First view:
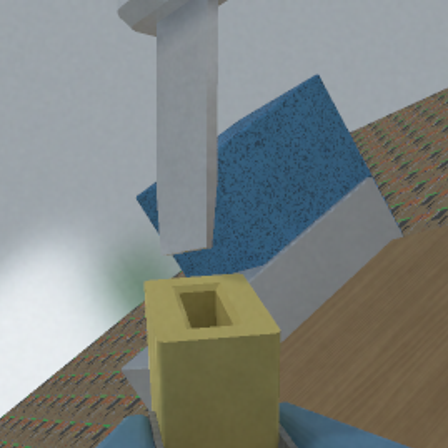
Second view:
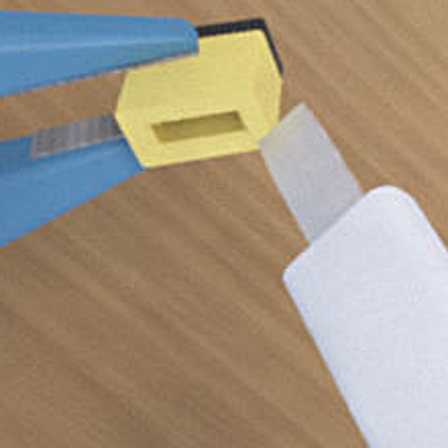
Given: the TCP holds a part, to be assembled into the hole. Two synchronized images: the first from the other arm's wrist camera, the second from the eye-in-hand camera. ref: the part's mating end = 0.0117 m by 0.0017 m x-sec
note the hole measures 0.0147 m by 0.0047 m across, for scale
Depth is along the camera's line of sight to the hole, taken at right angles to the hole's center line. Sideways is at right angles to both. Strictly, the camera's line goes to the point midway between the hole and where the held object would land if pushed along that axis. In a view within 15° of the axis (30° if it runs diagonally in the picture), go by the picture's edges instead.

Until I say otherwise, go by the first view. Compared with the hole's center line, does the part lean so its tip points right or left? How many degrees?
left, 2 deg
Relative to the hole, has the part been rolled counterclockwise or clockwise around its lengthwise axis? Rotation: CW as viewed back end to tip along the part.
counterclockwise
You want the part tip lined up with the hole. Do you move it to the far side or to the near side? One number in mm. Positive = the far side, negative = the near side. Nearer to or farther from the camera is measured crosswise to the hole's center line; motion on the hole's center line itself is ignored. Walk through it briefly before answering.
The first view: tip at (185, 251), hole at (204, 303)
The second view: tip at (281, 123), hole at (198, 130)
Let g be the gap along the axis, d the offset away from the first view's camera, and s the offset to the right in the first view
s ≈ -2.2 mm
In the first view it looks 7.0 mm out along the axis: 0.95 g + 0.31 d = 7.0
In the second view it looks 12.8 mm across the axis (right is positive): 0.94 d + 0.33 s = 12.8
Solving: g = 2.7 mm, d = 14.4 mm
Answer: -14.4
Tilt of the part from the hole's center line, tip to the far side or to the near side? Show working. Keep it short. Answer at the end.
If it were straight, the part would be seen about 76° from end-on
It's seen about 97° from end-on
Its back end leans 97 - 76 = 21° to the far side, so its tip points to the near side
Answer: near side
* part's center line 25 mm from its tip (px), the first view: (185, 58)
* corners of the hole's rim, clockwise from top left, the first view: (178, 287), (215, 284), (235, 322), (192, 326)
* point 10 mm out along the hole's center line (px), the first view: (202, 218)
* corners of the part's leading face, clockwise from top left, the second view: (257, 142), (301, 102), (305, 104), (260, 144)
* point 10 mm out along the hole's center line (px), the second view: (191, 165)
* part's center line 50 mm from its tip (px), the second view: (390, 310)
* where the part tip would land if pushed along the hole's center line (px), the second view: (282, 114)
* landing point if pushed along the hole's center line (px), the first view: (186, 271)
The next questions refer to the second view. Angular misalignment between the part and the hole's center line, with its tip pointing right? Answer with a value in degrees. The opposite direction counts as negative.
-21
